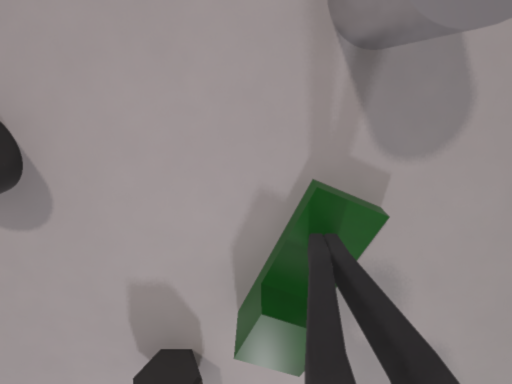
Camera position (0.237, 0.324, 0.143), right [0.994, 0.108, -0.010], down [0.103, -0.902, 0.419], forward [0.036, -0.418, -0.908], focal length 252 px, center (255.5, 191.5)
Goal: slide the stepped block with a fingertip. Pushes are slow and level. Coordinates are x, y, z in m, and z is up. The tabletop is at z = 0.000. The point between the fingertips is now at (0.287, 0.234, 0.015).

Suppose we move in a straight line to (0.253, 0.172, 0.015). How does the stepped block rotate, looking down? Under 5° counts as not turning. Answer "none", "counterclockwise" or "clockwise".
counterclockwise

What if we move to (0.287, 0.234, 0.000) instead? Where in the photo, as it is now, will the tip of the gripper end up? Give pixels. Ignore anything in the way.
(317, 231)
